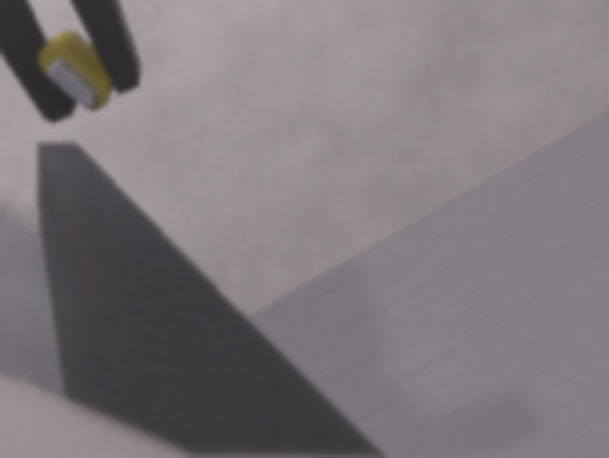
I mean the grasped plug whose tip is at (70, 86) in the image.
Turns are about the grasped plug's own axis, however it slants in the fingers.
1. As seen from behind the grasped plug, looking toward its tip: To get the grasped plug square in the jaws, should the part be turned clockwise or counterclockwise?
Counterclockwise
